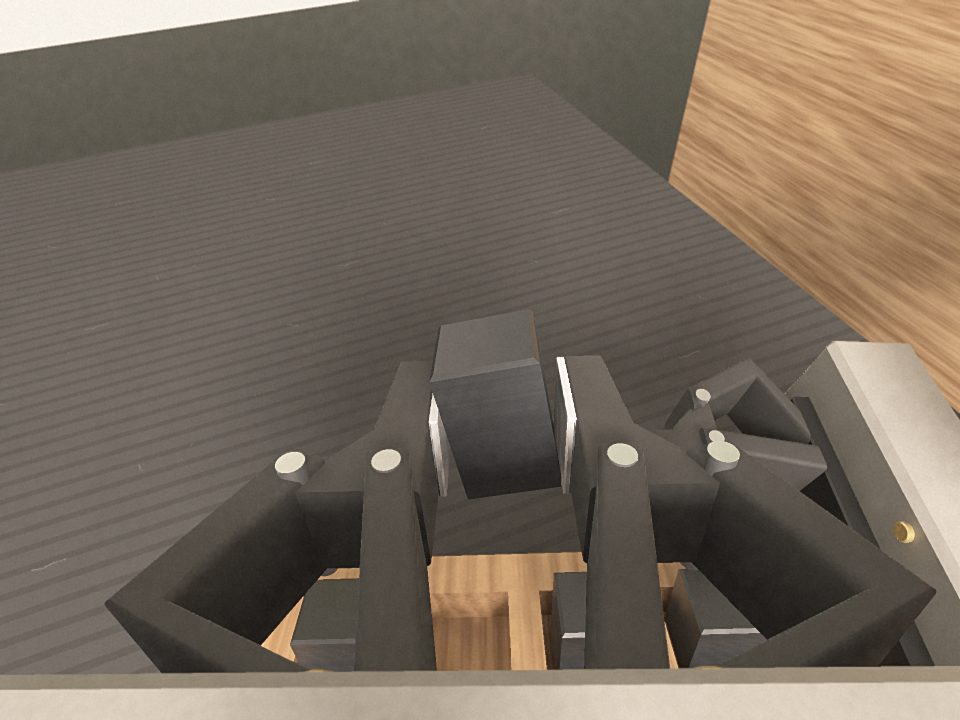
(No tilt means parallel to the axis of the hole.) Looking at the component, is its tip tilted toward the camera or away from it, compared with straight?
toward
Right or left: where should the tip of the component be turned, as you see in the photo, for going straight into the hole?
left
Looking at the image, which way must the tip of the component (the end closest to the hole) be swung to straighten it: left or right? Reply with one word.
left
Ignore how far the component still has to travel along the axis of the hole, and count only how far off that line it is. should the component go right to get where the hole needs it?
no
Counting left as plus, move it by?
15.6 mm
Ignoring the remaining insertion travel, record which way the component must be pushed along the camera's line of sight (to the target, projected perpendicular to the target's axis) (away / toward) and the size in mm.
Away, 2.4 mm
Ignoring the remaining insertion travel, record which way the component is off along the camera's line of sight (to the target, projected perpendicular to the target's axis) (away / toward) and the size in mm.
Toward, 2.4 mm
